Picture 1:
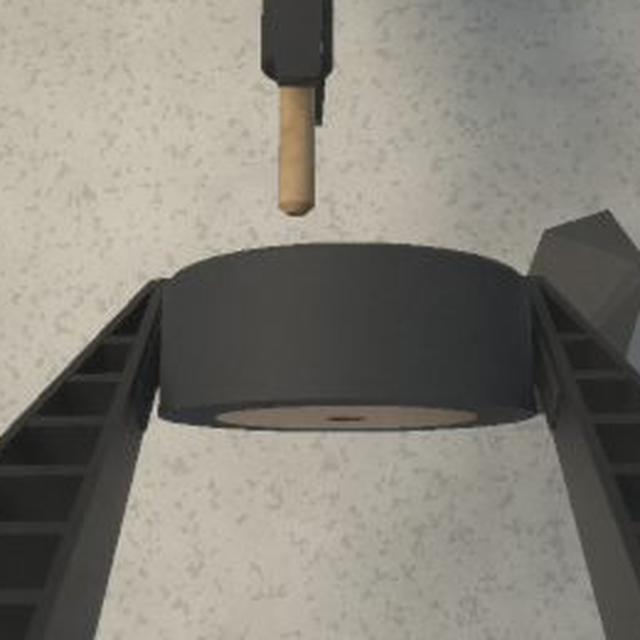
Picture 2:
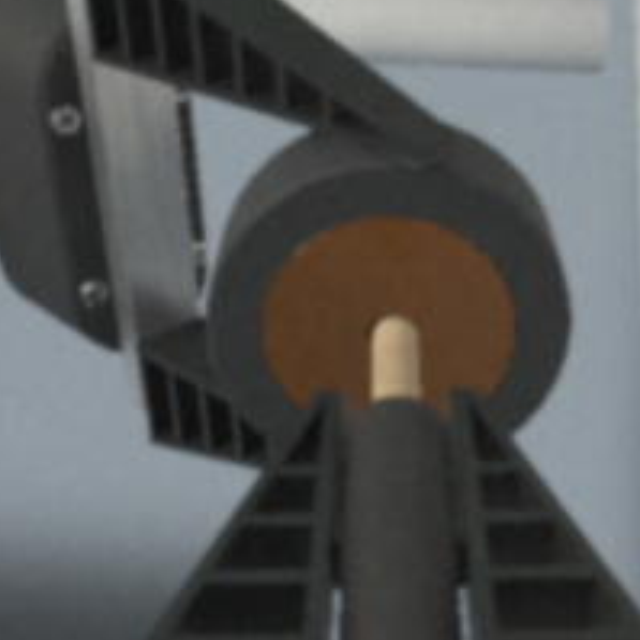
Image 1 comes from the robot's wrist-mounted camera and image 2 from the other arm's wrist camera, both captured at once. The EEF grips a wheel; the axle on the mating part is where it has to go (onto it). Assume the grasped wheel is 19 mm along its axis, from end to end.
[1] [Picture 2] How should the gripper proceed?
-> Shift the wheel 0.9 mm to the right and 7.4 mm nearer to the camera. Then guide it straight on.
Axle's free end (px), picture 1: [296, 214]
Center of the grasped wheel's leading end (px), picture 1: [345, 289]
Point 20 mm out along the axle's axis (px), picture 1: [295, 341]
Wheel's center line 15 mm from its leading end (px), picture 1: [345, 390]
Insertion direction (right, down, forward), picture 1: [0.00, -0.97, 0.25]
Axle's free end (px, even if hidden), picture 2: [395, 332]
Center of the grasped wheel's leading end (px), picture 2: [388, 334]
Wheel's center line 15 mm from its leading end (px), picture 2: [388, 286]
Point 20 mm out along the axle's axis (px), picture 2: [393, 265]
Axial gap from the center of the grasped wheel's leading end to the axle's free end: 12.3 mm
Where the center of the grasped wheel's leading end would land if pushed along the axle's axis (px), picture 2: [388, 378]
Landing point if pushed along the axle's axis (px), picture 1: [344, 211]
